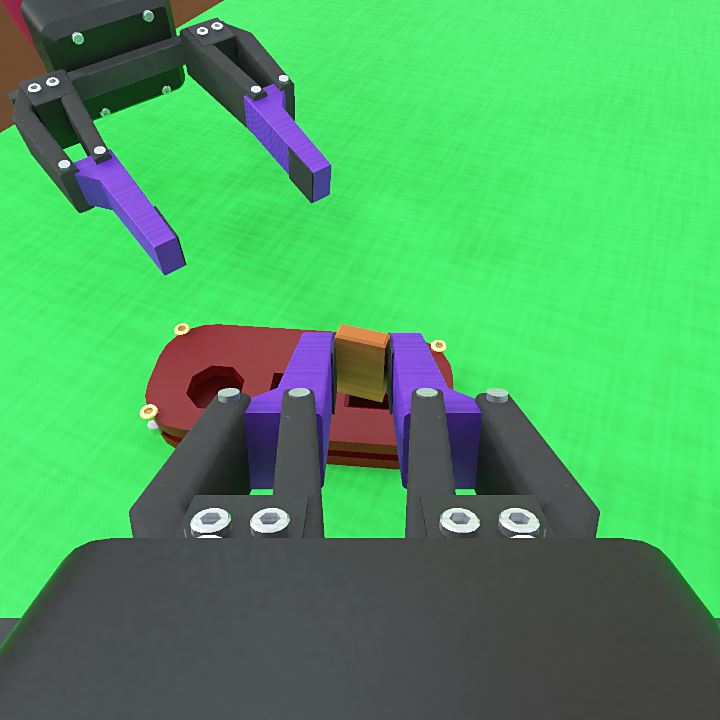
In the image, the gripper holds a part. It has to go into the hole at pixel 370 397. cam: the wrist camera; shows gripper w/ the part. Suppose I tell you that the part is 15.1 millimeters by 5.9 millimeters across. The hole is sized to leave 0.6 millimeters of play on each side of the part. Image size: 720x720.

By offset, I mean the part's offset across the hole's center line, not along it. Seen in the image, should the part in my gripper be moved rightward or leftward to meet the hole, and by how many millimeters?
Rightward, 3 mm

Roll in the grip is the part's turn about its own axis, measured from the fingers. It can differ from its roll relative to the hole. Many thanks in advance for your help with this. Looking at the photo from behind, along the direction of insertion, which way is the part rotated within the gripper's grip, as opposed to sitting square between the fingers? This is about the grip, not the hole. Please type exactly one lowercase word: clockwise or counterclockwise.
clockwise

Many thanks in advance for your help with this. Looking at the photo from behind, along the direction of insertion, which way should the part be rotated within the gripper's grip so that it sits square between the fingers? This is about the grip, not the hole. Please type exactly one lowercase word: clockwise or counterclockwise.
counterclockwise

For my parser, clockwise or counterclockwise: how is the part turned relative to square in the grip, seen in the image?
clockwise

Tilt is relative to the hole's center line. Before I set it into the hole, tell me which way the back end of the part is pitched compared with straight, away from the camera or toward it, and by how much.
Away from the camera by 2°

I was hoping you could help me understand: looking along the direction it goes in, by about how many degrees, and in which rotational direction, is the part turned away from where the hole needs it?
12° clockwise

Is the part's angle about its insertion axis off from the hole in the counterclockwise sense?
No.

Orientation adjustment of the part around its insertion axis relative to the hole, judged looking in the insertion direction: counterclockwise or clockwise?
counterclockwise

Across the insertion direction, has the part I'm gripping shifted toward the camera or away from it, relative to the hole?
It has shifted toward the camera.
